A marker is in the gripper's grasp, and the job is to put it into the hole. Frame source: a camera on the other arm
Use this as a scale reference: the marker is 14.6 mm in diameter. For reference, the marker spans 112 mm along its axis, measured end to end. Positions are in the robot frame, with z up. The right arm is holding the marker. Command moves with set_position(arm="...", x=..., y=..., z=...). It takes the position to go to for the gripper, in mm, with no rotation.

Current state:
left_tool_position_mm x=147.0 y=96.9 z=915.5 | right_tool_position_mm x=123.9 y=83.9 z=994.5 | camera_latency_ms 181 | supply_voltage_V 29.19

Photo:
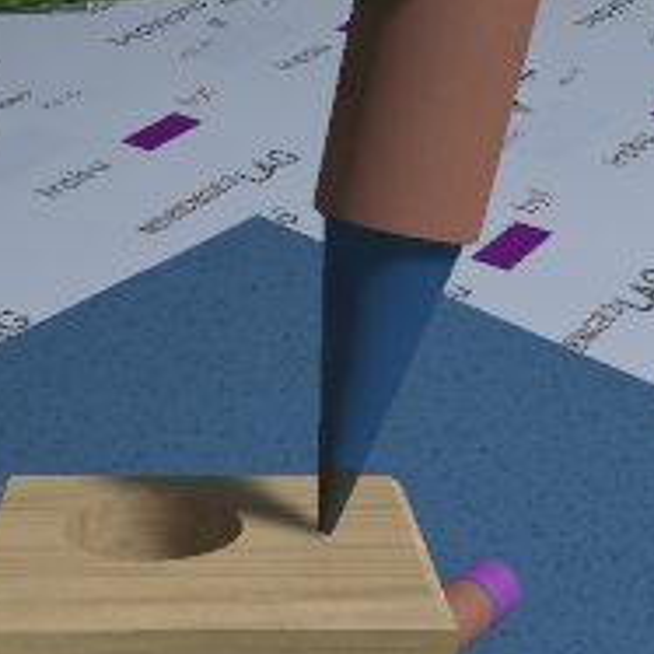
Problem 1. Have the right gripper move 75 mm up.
set_position(arm="right", x=123.9, y=83.9, z=1069.5)
